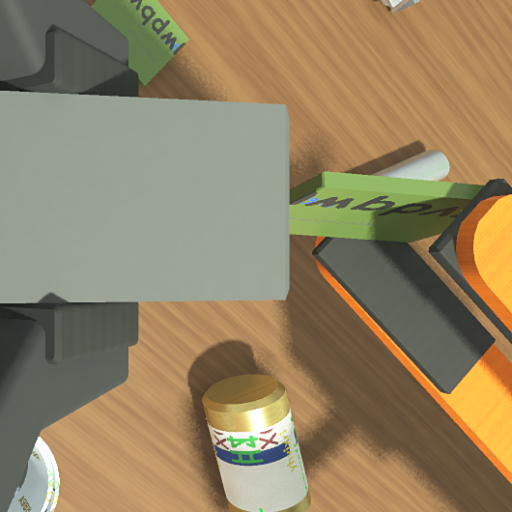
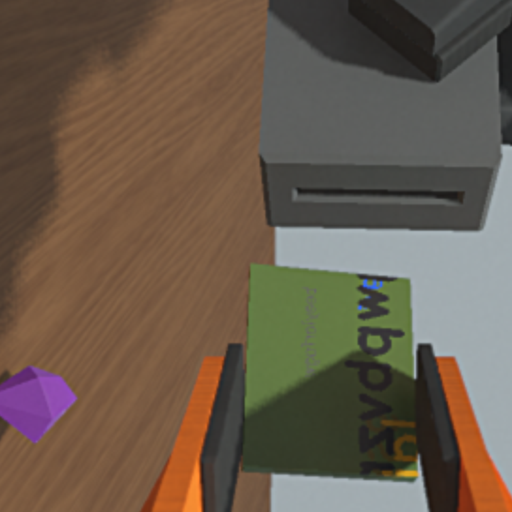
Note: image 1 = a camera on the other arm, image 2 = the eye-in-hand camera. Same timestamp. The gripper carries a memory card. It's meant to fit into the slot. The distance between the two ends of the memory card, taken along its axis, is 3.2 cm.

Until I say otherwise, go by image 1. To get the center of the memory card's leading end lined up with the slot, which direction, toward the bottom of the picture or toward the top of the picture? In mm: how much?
down, 2.2 mm

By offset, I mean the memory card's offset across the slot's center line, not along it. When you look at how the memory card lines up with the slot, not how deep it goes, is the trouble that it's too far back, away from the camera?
Yes

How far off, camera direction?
7.1 mm too far from the camera.

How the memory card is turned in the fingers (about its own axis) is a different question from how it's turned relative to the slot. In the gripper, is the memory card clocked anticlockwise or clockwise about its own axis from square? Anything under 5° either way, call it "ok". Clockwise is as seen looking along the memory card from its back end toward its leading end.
clockwise

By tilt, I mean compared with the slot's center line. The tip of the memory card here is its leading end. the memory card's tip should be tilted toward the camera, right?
yes

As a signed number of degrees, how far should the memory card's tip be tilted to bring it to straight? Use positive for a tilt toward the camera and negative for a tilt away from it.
+2°

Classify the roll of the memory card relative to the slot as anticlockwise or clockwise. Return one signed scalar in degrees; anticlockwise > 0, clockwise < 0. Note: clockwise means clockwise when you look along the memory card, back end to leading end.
-10
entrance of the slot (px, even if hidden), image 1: (218, 219)
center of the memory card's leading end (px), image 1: (273, 204)
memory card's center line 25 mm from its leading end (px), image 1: (428, 216)
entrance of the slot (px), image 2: (378, 196)
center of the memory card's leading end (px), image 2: (330, 273)
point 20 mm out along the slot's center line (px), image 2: (377, 315)
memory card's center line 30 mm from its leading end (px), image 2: (330, 461)
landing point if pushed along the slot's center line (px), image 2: (332, 205)
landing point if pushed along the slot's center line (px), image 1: (196, 203)

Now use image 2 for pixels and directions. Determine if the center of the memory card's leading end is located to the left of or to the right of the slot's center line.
left

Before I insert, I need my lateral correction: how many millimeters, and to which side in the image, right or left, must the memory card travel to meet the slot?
6.9 mm, right
